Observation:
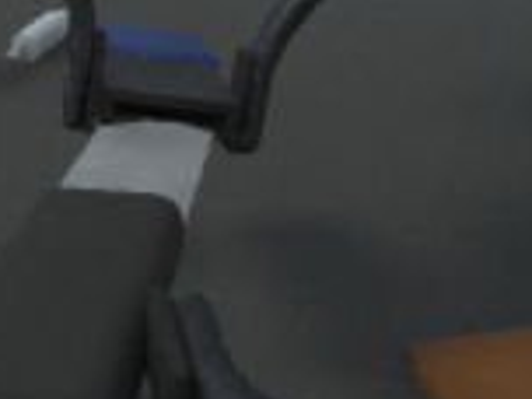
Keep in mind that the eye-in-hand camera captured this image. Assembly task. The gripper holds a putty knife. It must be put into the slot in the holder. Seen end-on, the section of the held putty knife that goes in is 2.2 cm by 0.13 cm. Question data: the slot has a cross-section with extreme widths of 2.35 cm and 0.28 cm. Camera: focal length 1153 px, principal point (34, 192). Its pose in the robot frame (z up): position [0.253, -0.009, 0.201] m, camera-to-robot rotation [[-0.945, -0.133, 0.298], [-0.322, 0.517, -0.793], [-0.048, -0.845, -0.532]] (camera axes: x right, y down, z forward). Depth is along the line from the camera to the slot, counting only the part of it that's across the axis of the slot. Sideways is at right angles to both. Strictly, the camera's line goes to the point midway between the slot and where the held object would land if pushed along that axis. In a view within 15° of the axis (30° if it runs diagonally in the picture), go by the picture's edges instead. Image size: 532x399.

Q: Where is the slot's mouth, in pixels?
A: (169, 115)
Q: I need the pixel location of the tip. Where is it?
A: (160, 123)
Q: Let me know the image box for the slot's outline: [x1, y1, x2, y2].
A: [111, 101, 227, 129]
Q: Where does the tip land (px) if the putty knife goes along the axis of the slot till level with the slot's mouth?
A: (158, 118)
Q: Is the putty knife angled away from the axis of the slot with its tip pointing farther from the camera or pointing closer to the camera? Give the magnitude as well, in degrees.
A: Farther, 6°
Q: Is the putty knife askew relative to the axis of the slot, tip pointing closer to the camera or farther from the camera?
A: Farther
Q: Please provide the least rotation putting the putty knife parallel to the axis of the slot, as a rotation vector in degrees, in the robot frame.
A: [0, -3, 13]
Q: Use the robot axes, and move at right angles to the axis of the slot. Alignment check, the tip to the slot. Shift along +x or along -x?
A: -x
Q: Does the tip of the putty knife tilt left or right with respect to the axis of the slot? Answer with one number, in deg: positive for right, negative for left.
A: 11
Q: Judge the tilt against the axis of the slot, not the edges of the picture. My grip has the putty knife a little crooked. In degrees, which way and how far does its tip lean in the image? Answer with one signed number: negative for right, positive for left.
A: -11°
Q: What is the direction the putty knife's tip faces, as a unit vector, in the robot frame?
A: [0.11, -0.96, -0.26]
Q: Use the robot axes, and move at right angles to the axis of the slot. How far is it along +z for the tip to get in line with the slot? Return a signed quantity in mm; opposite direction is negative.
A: 0.6
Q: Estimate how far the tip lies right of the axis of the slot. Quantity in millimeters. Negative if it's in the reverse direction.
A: -2.3
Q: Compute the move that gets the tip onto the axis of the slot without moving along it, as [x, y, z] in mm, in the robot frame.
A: [-2.1, -0.9, 0.6]
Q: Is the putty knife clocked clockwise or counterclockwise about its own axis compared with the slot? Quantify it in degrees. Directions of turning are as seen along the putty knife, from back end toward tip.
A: Counterclockwise, 8°
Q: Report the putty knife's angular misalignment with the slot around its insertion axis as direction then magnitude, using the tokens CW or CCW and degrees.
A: CCW 8
